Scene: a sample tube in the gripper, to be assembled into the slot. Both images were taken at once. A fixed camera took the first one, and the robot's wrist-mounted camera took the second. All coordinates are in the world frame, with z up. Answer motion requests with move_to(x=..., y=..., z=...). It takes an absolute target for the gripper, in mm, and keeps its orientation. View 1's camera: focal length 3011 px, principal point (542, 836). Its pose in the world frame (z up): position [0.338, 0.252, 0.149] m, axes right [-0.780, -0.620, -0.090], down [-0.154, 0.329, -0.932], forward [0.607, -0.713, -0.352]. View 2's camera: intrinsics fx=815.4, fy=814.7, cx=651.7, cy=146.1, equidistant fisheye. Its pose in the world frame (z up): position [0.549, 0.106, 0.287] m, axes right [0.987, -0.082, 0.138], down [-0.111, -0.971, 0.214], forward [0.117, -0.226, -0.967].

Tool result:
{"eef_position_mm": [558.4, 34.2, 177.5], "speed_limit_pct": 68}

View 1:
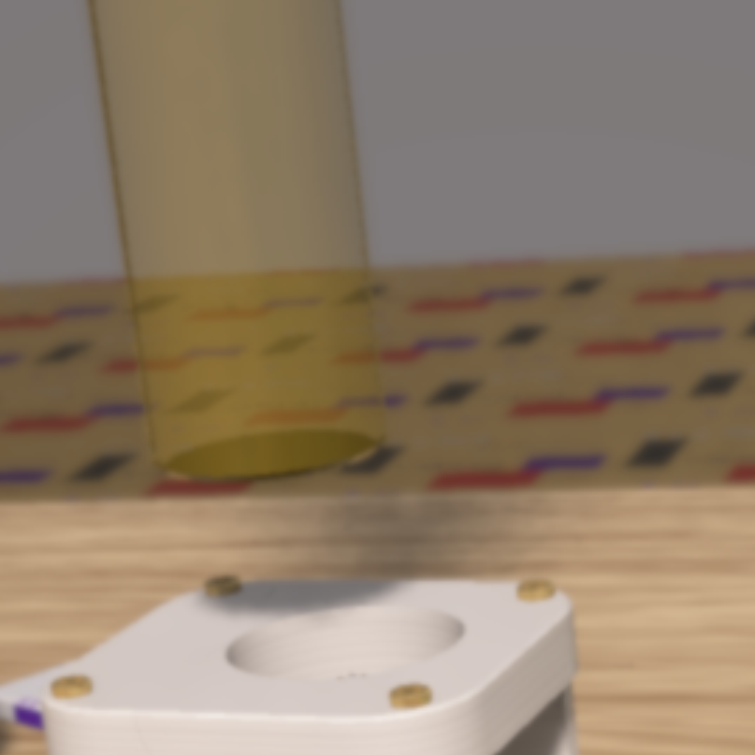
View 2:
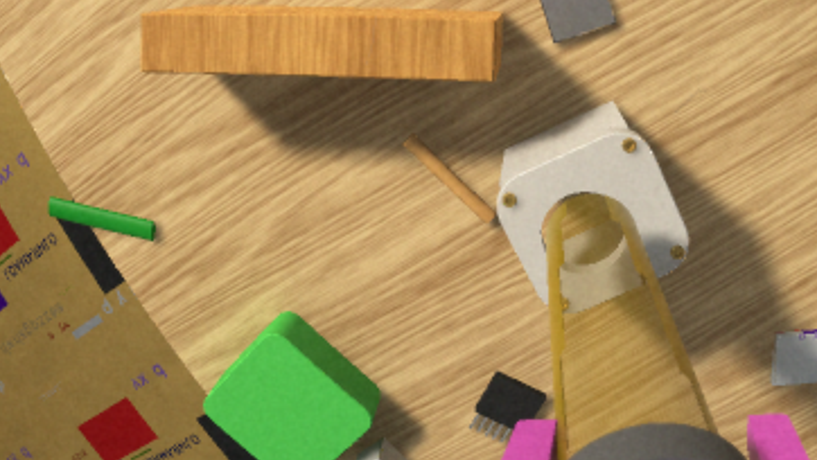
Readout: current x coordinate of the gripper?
558.4

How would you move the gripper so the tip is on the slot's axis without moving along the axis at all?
move_to(x=557.1, y=27.8, z=177.5)
